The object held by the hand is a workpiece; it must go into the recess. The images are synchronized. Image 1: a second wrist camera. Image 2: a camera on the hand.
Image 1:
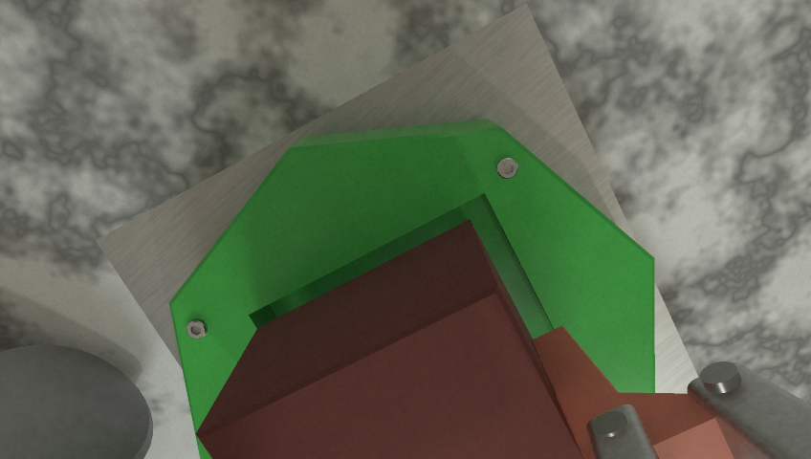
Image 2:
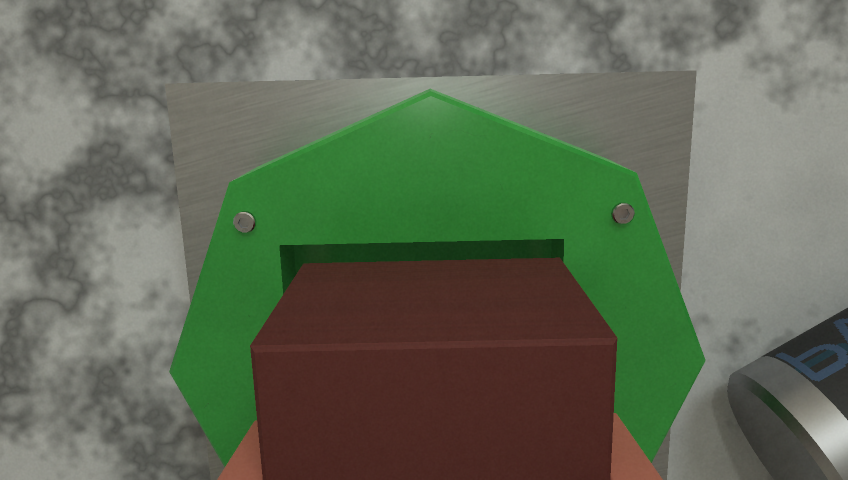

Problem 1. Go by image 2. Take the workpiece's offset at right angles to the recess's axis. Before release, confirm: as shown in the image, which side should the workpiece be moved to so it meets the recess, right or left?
Left
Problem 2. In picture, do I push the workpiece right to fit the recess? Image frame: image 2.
No
